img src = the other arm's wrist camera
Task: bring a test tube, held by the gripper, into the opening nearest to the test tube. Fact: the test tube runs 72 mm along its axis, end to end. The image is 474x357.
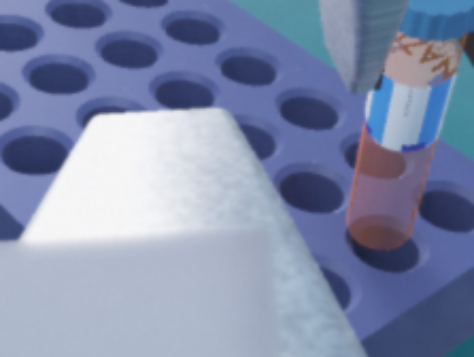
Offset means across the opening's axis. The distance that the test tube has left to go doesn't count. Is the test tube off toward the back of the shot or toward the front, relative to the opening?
Toward the back

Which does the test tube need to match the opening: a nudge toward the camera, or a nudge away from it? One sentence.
It needs a nudge toward the camera.

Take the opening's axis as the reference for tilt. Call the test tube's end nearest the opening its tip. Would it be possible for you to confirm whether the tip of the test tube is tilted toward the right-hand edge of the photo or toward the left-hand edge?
It is tilted toward the right-hand edge.

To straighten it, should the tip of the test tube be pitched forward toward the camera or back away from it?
The tip should be pitched forward toward the camera.

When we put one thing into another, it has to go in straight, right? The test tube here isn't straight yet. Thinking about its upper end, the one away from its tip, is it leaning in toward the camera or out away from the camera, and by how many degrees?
In toward the camera, 16 degrees.

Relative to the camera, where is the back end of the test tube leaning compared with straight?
Toward the camera

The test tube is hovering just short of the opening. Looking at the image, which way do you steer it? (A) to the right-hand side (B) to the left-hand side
A

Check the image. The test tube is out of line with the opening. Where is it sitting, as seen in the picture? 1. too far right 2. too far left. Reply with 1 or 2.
2
